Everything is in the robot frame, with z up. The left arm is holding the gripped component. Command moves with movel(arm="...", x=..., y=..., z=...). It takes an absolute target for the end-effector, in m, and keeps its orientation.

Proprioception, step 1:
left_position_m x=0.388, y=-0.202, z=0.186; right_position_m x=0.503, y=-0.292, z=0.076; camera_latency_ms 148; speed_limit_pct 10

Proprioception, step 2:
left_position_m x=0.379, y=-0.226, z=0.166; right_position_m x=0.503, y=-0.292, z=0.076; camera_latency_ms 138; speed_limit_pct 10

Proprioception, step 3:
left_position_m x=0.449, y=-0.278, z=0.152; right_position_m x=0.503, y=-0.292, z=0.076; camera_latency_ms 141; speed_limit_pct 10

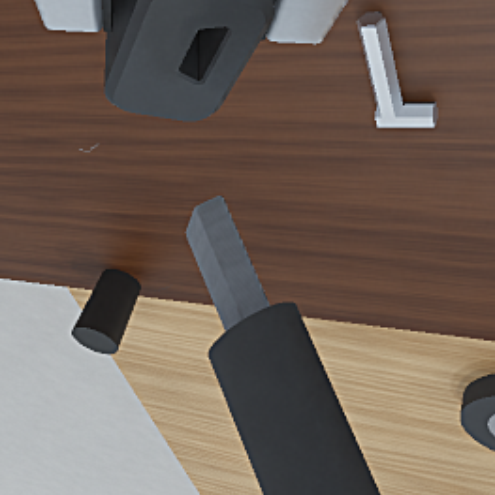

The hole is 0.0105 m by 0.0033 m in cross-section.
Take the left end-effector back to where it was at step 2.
movel(arm="left", x=0.379, y=-0.226, z=0.166)

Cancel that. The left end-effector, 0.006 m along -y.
movel(arm="left", x=0.449, y=-0.284, z=0.152)

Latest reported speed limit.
10%
